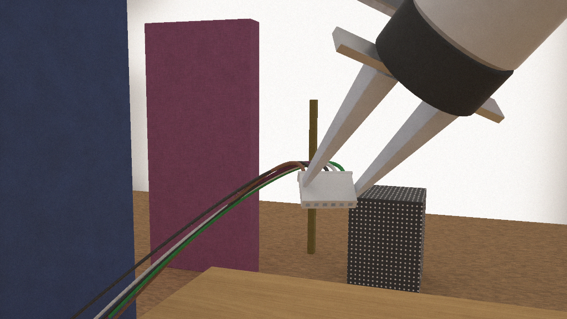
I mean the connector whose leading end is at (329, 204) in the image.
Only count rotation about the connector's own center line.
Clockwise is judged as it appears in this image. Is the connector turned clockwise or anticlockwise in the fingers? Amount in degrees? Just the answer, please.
Anticlockwise, 25°
